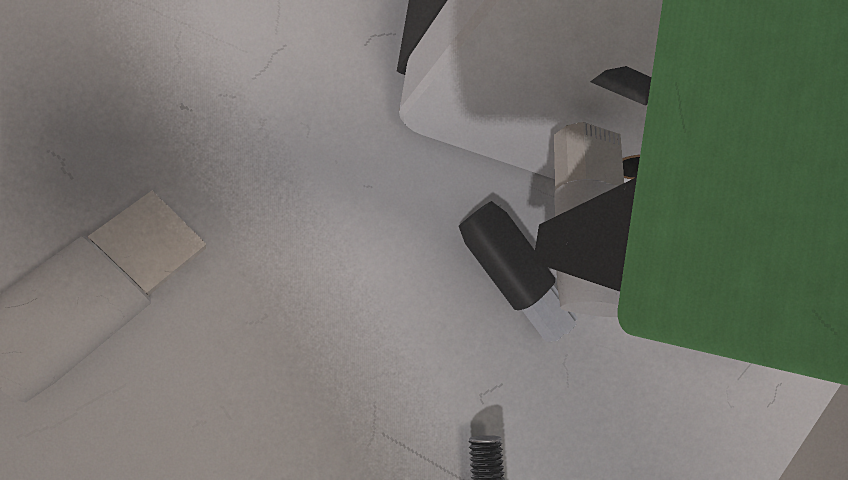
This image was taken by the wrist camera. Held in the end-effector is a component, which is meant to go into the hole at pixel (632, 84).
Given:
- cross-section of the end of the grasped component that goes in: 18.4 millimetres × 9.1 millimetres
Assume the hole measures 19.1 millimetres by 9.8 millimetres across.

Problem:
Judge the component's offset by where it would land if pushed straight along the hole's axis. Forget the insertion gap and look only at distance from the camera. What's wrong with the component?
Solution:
Too far from the camera.

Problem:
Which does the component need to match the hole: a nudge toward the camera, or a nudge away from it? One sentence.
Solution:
It needs a nudge toward the camera.

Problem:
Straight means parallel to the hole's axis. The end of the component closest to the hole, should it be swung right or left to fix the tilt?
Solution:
It should be swung right.

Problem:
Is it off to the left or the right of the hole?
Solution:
left

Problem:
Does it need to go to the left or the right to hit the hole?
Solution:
right

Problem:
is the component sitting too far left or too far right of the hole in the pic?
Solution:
too far left
